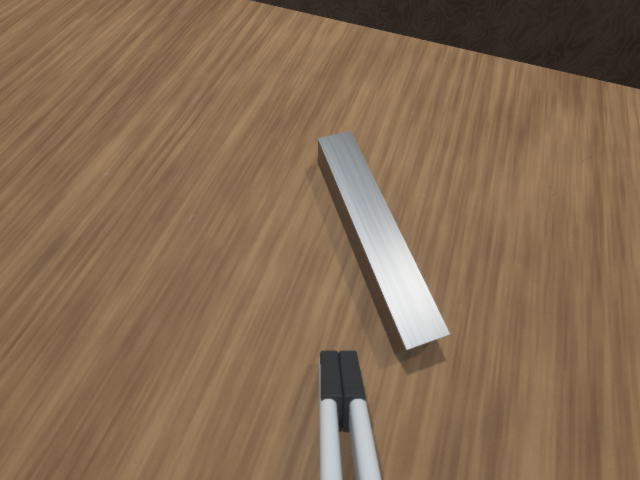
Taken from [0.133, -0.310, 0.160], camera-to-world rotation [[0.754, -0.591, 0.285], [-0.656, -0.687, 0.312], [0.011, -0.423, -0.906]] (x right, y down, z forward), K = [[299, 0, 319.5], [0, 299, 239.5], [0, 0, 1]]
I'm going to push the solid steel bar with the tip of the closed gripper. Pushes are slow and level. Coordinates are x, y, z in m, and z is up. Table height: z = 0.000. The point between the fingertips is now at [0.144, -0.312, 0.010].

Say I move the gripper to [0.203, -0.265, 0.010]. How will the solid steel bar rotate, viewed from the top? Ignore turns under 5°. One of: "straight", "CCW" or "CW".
straight
